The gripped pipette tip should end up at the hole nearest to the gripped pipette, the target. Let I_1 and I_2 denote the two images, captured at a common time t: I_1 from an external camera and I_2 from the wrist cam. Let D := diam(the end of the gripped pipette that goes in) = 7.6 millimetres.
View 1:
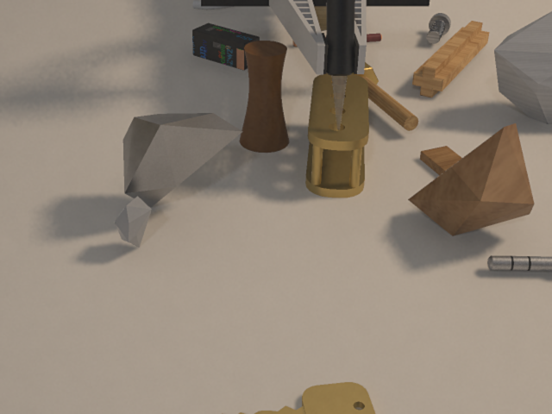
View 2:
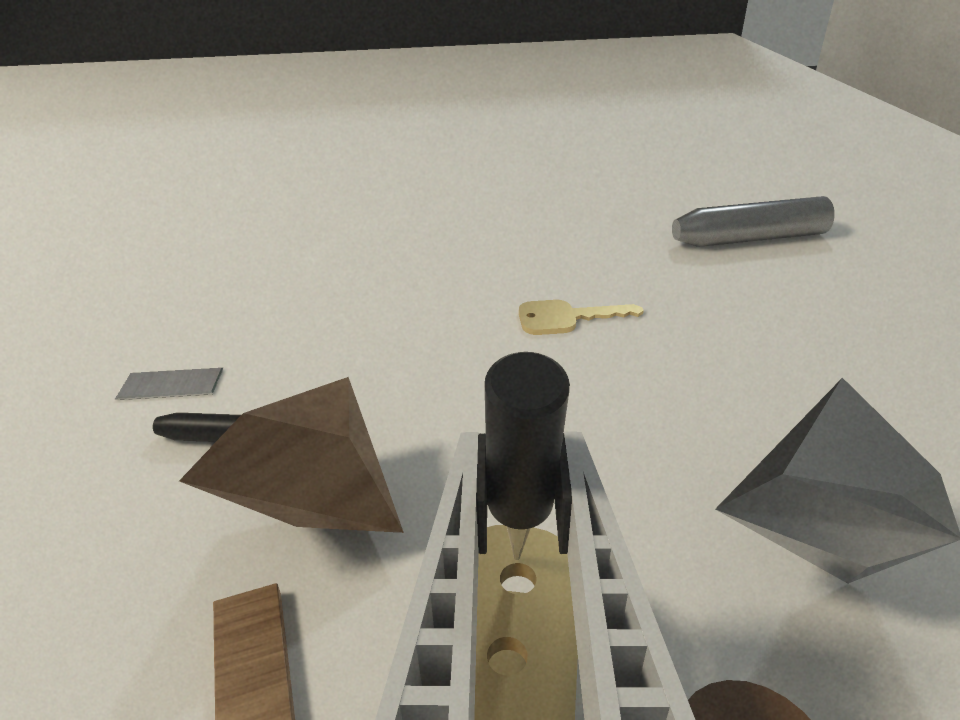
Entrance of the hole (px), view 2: (518, 578)
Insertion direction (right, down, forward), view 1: [-0.02, 0.85, 0.53]
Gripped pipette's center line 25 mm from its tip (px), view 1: (339, 78)
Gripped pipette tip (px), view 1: (338, 129)
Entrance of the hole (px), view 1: (336, 127)
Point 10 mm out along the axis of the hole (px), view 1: (338, 108)
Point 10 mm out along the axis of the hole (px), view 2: (518, 549)
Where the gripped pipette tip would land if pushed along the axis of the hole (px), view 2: (516, 560)
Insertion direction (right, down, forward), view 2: [0.03, 0.81, 0.59]
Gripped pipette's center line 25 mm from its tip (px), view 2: (519, 505)
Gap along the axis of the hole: 1.3 mm

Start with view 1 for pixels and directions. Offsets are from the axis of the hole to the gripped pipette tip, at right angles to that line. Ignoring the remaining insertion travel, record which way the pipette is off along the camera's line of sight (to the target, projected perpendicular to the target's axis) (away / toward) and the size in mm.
Toward, 4.8 mm
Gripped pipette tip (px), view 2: (516, 556)

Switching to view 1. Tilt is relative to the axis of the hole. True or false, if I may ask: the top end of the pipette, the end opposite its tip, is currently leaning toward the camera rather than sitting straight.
False
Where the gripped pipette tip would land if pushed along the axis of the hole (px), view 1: (338, 131)
